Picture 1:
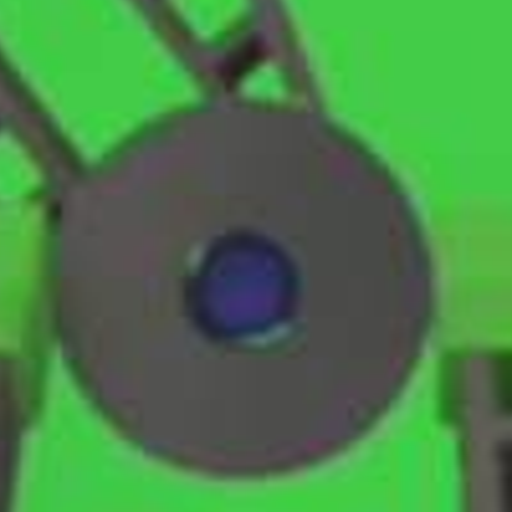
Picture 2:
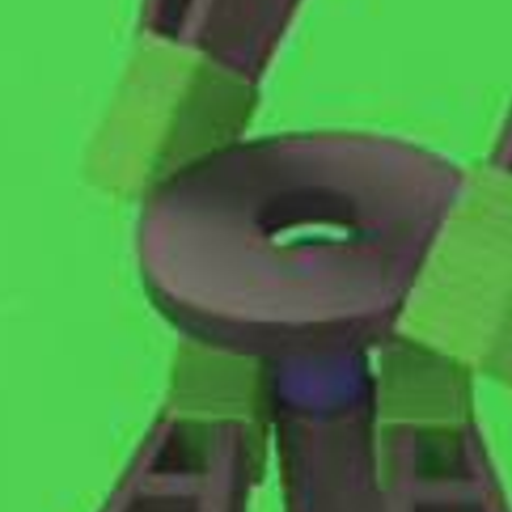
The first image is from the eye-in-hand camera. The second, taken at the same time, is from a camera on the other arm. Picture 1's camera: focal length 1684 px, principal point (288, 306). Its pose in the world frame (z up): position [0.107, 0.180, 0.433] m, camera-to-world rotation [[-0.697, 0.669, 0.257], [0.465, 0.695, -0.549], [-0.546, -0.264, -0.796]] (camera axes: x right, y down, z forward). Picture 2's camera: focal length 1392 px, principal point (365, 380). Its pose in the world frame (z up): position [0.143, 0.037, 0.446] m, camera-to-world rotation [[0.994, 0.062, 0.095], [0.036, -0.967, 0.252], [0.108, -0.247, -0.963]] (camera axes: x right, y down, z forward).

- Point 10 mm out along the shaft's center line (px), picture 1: (235, 294)
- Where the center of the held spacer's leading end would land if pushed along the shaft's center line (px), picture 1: (244, 286)
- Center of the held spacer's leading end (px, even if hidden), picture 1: (243, 286)
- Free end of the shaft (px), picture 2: (312, 255)
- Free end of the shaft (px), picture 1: (244, 286)

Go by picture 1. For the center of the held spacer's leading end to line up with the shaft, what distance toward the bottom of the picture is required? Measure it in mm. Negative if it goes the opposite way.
0

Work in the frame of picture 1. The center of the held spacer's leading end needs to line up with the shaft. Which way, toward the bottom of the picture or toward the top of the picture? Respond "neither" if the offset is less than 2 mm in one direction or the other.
neither
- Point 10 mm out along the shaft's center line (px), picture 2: (304, 173)
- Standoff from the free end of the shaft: 0 mm
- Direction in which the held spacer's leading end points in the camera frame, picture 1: [0.05, -0.09, 0.99]
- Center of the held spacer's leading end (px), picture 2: (311, 254)
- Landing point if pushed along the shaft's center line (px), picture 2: (312, 255)
